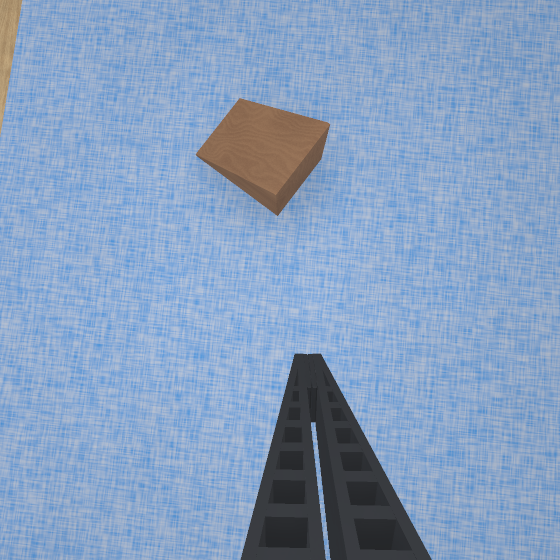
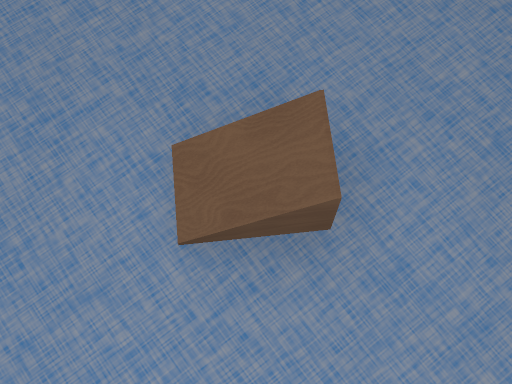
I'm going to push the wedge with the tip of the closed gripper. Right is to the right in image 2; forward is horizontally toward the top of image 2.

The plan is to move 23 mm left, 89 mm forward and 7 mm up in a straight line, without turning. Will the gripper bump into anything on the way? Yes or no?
No
